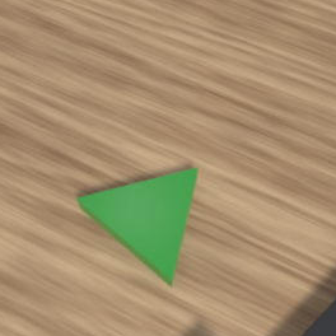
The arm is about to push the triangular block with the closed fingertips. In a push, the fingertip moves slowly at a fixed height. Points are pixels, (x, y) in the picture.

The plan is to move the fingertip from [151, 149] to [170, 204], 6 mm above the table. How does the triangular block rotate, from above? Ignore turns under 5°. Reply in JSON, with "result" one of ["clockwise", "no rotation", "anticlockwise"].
{"result": "clockwise"}
